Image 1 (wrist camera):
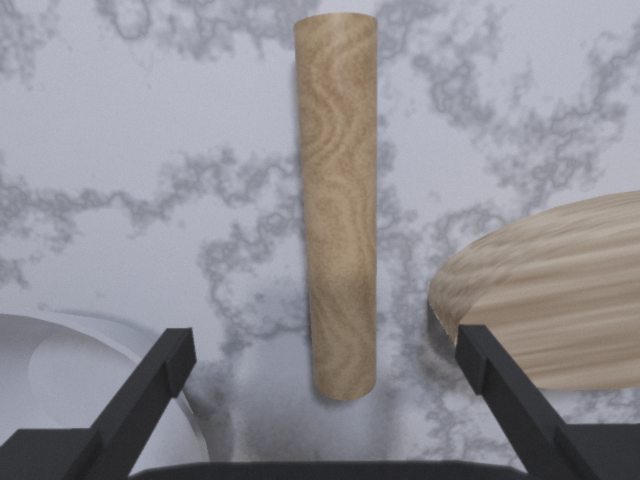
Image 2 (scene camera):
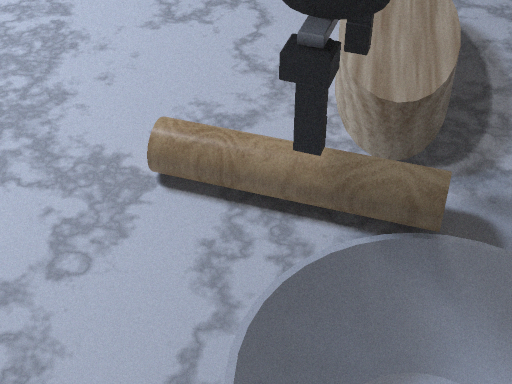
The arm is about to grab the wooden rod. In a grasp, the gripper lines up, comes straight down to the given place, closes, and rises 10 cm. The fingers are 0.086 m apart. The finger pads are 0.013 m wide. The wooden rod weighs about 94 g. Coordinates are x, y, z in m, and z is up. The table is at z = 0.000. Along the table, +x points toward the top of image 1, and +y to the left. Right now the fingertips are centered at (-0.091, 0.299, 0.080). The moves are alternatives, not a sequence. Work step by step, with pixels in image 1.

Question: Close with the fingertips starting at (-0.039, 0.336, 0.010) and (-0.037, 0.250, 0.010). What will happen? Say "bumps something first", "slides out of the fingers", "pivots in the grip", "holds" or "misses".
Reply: Open fingertips: (246, 162) and (429, 157)
Their height above the table: 0.010 m
Way in: clear.
The fingers overlap it by 0.024 m from their tips.
Width at the pads: 0.033 m
Once gripped, the pads press on it head-on.
Weight: about 94 g
Center of mass: (340, 228), 0.031 m horizontally from the middle of where it's gripped
The pads can hold that.
Answer: holds

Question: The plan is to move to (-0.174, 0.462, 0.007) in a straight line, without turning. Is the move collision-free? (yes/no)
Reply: Path of the gripper's tip: (325, 342) to (51, 391)
Height above the table: 0.080 m to 0.007 m
After 0.124 m, a finger hits the bowl at (196, 421).
Answer: no

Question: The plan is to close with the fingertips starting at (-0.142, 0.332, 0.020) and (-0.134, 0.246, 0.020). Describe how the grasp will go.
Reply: Open fingertips: (262, 360) and (423, 347)
Their height above the table: 0.020 m
Way in: clear.
The fingers overlap it by 0.015 m from their tips.
Width at the pads: 0.034 m
Once gripped, the pads press on it about 10° from head-on.
Weight: about 94 g
Center of mass: (340, 228), 0.068 m horizontally from the middle of where it's gripped
The pads can hold that.
Answer: It's held firmly, and lifts cleanly.

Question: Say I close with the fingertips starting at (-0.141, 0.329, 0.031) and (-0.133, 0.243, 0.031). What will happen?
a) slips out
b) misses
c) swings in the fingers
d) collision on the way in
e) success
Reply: Open fingertips: (264, 373) and (437, 360)
Their height above the table: 0.031 m
Way in: clear.
The fingers overlap it by 0.003 m from their tips.
They meet a corner or a slope.
That's too steep for friction to hold.
Answer: a

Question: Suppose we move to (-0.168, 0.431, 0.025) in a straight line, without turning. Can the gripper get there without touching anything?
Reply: Path of the gripper's tip: (325, 342) to (80, 406)
Height above the table: 0.080 m to 0.025 m
After 0.123 m, a finger hits the bowl at (199, 431).
Answer: No.
